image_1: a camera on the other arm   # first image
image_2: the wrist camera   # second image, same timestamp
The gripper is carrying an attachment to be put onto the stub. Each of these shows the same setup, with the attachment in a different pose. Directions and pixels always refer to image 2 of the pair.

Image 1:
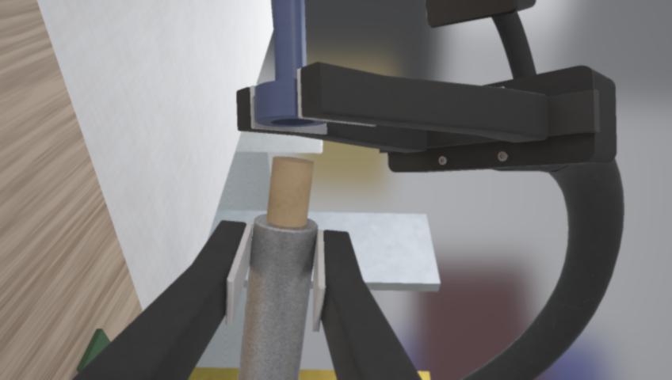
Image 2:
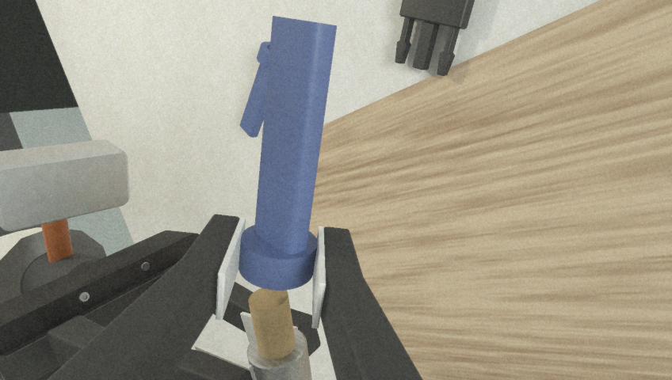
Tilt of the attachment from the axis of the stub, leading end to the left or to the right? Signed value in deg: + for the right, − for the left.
-13
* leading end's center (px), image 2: [276, 268]
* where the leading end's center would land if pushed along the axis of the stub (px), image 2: [281, 298]

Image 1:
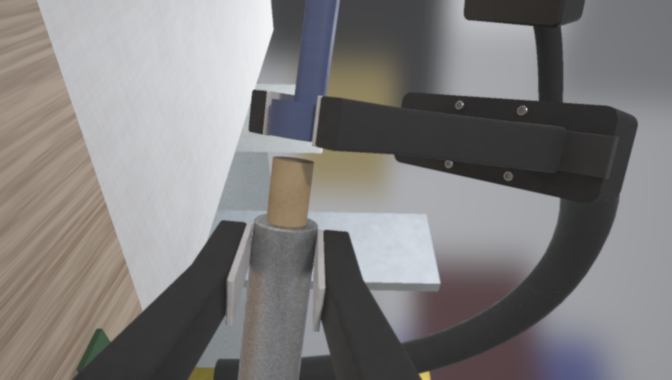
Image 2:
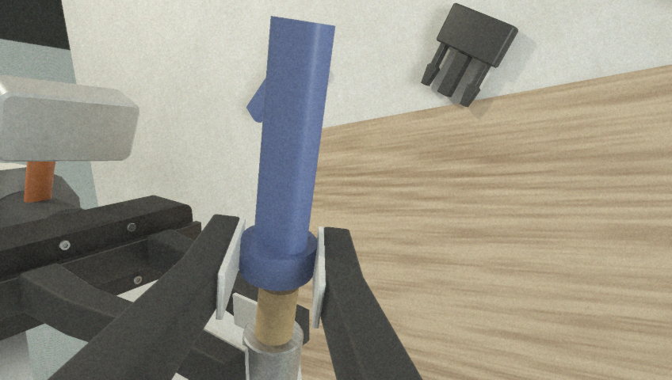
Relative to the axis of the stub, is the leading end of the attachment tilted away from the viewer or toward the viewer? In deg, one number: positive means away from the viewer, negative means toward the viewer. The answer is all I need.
1
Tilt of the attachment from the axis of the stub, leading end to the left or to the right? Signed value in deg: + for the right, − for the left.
0
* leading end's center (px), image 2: [276, 269]
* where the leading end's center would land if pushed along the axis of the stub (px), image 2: [274, 287]

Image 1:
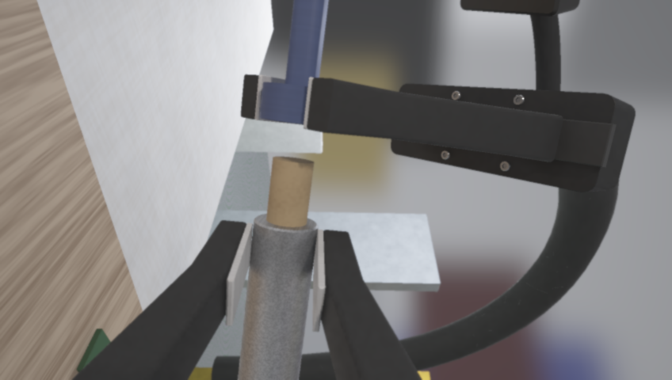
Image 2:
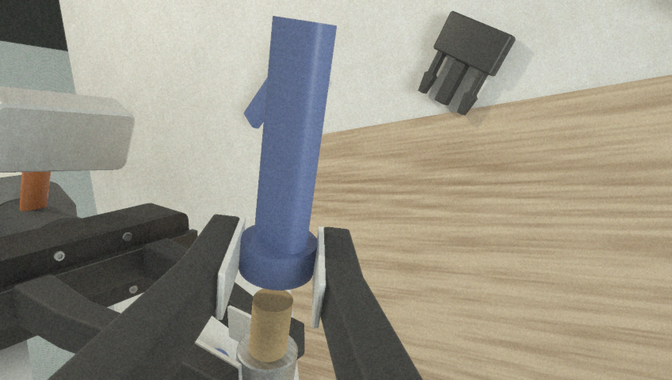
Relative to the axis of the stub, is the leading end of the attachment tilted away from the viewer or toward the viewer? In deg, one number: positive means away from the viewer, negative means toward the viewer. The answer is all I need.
0
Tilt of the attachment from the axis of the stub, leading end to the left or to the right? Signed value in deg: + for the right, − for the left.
0
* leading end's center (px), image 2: [276, 268]
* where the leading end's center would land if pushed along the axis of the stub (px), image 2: [273, 299]

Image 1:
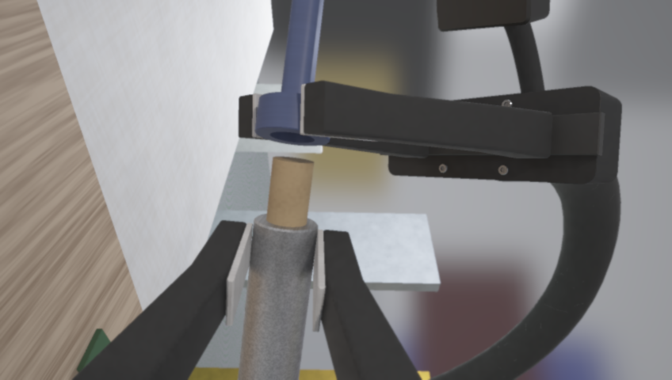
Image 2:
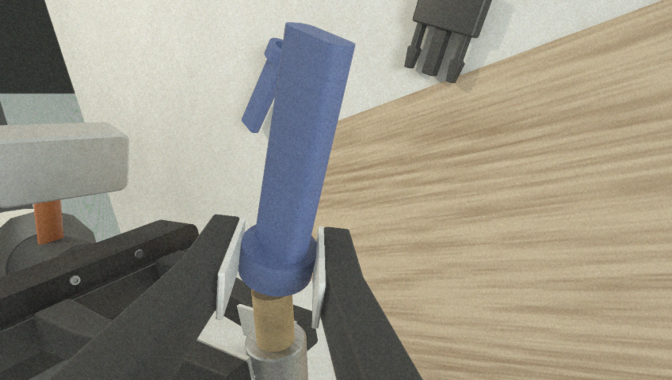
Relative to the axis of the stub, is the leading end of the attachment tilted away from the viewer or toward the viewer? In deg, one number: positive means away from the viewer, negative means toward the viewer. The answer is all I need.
12
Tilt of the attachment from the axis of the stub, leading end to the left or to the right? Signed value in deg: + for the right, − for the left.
-11
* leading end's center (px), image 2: [275, 269]
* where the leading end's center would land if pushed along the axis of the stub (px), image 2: [276, 287]

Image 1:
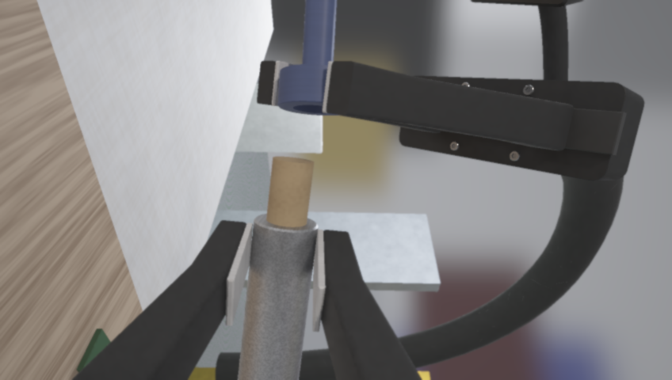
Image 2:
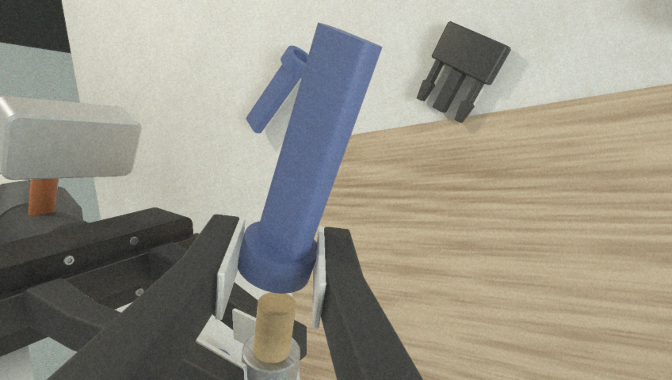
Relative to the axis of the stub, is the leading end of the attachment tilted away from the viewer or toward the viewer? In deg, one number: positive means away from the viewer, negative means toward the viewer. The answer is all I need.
4
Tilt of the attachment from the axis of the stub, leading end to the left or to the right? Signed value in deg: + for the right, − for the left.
-10
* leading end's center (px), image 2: [273, 268]
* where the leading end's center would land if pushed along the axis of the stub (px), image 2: [269, 311]
